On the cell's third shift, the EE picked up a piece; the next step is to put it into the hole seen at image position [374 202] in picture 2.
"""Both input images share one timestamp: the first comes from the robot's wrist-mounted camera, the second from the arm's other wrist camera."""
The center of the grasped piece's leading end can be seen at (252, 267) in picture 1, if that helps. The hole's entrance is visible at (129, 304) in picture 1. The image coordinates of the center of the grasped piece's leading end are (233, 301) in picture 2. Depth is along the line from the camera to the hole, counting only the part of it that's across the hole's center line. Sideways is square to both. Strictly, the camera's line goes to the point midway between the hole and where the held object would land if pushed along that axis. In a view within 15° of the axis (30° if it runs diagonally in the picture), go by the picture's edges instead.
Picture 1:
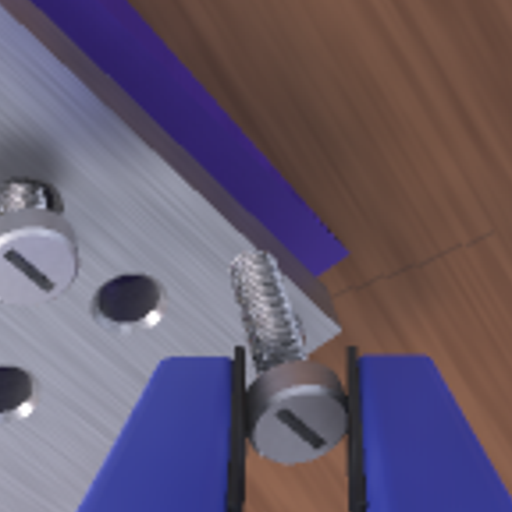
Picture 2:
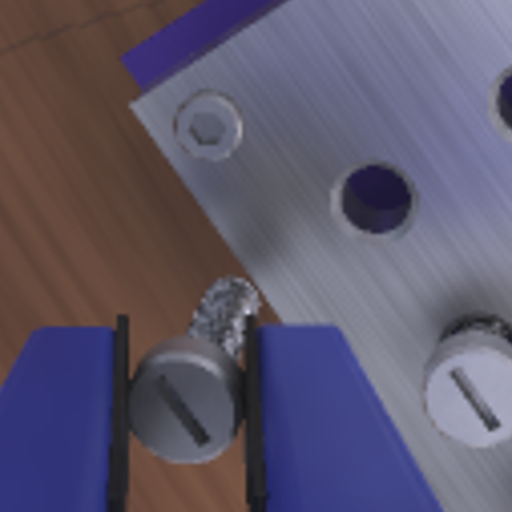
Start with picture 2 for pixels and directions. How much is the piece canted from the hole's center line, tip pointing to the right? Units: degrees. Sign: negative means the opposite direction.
0.0
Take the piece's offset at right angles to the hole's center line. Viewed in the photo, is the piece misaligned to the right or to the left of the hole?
Left
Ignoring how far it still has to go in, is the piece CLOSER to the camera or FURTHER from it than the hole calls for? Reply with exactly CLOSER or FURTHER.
FURTHER
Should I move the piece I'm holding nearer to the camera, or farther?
I should move it nearer.
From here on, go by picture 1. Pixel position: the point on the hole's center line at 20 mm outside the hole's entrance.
(157, 439)
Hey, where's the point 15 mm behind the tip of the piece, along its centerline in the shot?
(282, 368)
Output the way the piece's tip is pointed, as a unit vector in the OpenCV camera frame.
[-0.22, -0.50, 0.83]
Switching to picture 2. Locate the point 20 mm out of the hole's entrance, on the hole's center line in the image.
(347, 283)
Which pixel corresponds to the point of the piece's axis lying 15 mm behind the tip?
(201, 369)
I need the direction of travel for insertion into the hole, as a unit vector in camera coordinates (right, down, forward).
[0.18, -0.19, 0.96]
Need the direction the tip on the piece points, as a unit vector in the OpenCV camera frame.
[0.18, -0.19, 0.96]
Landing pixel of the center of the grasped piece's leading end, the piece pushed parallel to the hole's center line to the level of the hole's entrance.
(245, 275)
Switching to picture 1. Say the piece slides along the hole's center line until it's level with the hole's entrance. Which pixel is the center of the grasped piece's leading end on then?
(241, 229)
